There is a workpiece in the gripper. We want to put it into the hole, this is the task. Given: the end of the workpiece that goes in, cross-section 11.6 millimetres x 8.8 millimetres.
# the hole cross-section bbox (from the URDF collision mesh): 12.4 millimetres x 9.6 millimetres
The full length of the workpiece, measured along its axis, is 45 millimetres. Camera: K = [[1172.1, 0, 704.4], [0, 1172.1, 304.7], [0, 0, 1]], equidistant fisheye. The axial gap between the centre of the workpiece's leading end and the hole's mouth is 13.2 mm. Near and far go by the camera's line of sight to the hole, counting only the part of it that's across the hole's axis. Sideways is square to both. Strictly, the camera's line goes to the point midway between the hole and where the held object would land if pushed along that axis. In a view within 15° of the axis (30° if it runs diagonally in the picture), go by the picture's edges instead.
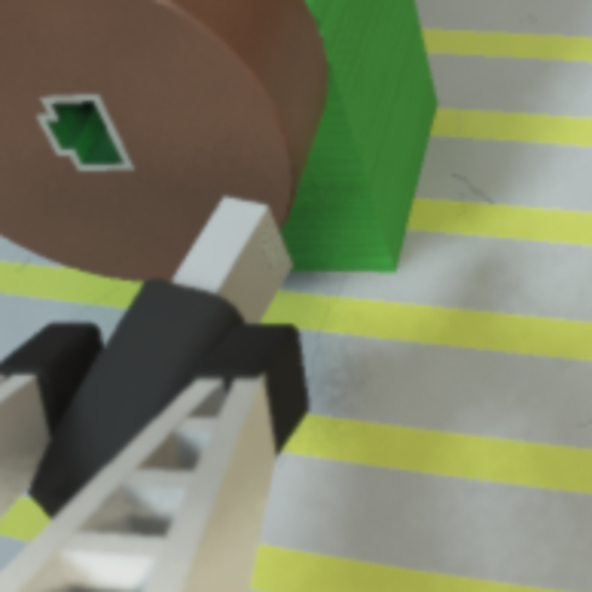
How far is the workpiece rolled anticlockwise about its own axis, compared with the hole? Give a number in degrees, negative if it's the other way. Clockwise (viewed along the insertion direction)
-0.2

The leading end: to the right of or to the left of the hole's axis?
right

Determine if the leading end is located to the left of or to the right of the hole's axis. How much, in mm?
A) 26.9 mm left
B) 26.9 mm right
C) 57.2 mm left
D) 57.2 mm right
B

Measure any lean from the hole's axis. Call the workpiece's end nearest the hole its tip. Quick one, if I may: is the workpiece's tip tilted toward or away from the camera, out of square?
Toward

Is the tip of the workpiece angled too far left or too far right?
Too far right

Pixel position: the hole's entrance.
(87, 133)

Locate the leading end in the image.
(260, 230)

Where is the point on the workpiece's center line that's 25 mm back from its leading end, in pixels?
(167, 389)

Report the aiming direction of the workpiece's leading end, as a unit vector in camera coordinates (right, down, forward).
[0.25, -0.77, 0.58]

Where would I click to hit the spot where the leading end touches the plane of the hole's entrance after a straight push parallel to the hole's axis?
(285, 155)
